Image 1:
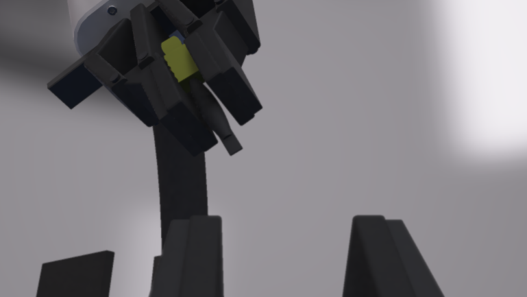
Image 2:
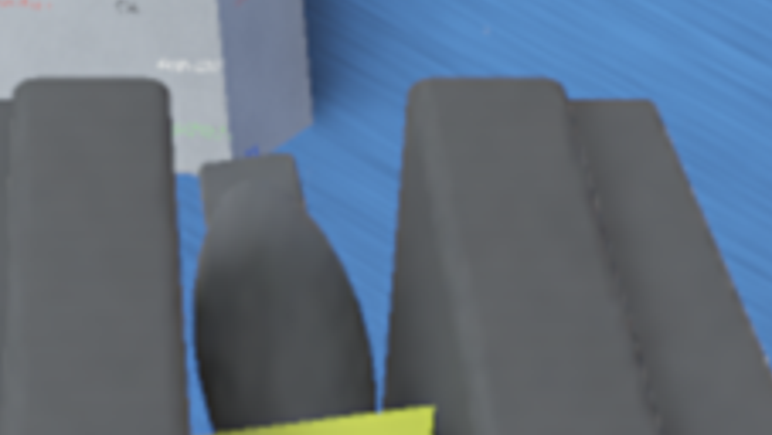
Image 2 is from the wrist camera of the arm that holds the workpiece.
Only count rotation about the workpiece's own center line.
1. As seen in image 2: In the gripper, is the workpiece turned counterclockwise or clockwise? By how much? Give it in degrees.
8 degrees counterclockwise

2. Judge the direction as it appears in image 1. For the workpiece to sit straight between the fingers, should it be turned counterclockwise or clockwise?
counterclockwise

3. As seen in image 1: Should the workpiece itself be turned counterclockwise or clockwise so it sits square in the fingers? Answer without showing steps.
counterclockwise
